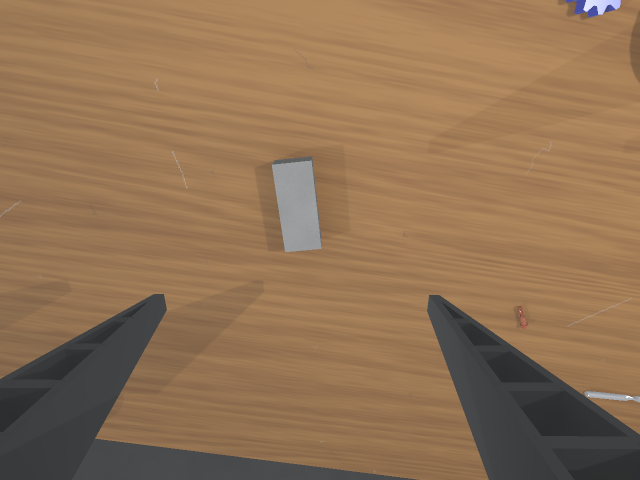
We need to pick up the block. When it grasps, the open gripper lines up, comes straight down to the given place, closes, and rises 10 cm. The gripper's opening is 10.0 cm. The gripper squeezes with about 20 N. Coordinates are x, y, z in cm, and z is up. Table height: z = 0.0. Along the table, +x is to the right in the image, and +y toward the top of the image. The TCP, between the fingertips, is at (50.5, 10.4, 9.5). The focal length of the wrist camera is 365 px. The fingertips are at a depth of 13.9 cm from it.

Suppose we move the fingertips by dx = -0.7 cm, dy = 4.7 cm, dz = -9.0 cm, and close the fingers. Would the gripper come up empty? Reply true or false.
true

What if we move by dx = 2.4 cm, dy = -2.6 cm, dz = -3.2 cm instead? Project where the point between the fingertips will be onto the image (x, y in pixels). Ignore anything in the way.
(350, 313)

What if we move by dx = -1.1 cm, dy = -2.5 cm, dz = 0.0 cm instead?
(271, 354)
